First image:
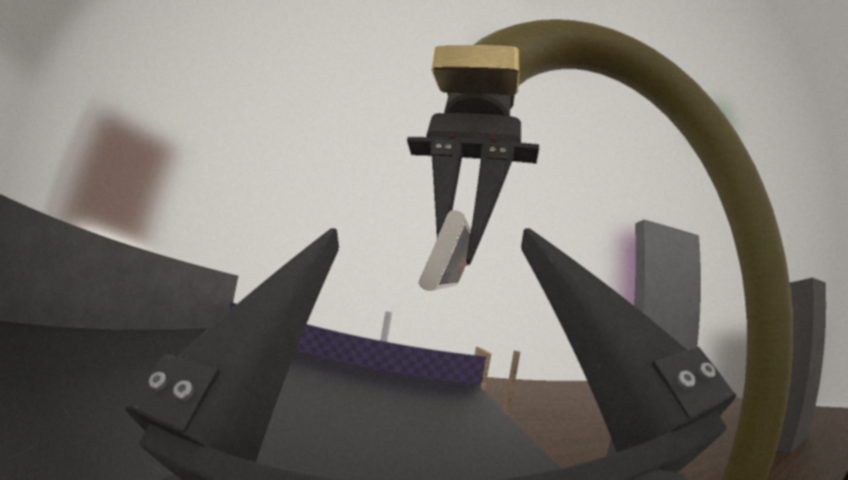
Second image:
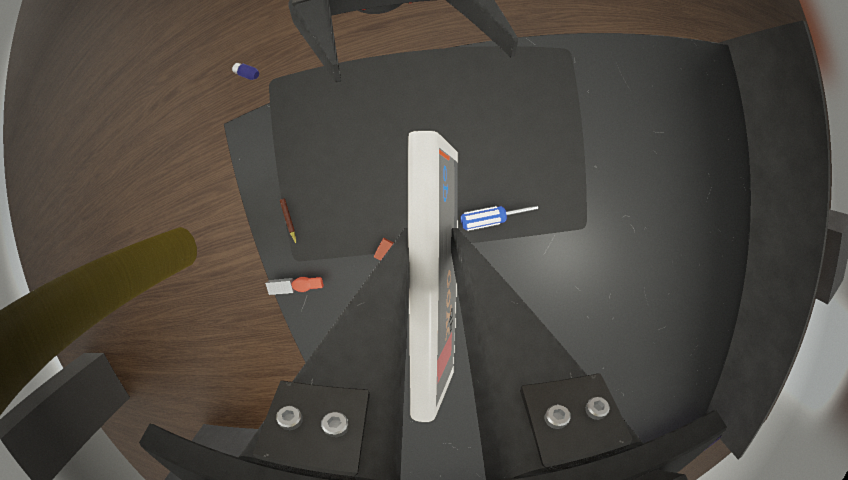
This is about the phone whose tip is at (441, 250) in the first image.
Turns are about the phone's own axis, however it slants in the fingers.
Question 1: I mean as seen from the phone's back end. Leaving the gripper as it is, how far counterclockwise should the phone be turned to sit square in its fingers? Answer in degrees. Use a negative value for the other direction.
-17

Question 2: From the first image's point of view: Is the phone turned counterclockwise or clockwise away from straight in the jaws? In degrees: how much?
Clockwise, 17°

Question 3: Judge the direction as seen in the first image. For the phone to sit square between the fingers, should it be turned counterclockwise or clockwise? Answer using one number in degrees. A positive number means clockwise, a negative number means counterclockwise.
-17
